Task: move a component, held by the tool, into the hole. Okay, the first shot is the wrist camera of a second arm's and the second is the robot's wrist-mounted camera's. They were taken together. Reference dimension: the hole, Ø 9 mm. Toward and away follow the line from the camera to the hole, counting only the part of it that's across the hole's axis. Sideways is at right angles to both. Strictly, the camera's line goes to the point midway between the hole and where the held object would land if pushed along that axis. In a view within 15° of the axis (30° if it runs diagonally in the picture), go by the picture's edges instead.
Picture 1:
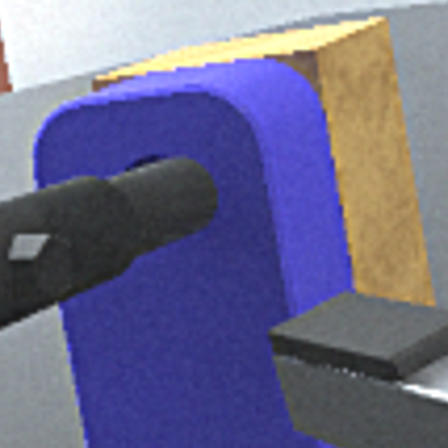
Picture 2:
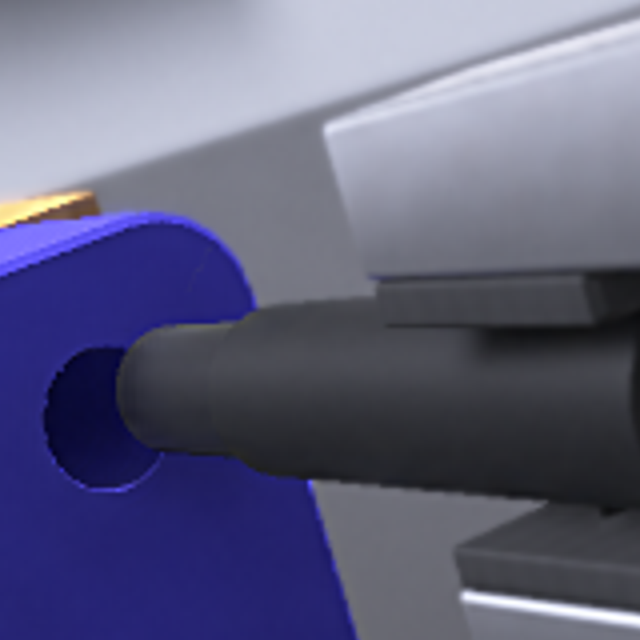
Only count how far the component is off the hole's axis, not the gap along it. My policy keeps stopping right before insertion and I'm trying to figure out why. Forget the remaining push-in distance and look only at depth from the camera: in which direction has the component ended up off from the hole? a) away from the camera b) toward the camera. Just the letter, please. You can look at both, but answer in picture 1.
b
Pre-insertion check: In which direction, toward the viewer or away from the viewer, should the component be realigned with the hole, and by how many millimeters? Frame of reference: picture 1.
Away from the viewer, 4.0 mm
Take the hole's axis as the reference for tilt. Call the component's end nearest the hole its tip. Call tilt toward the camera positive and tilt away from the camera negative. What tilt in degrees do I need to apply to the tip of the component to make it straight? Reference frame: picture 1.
-5°
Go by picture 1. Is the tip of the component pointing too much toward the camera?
Yes
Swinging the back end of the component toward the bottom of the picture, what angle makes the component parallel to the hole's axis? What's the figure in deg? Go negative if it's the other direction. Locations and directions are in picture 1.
4
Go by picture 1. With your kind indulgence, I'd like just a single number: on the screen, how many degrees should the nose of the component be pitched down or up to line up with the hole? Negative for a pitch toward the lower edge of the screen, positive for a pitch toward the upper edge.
+4°
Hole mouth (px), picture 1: [157, 198]
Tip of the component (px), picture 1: [185, 194]
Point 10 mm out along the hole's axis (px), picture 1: [115, 221]
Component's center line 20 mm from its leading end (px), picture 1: [76, 235]
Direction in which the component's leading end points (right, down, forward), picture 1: [0.59, -0.16, 0.79]
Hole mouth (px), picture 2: [108, 418]
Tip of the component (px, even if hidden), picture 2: [172, 389]
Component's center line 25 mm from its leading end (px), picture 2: [350, 390]
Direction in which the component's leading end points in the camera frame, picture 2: [-0.36, -0.01, 0.93]
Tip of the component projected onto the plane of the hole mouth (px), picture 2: [159, 389]
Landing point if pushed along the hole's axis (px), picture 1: [191, 191]
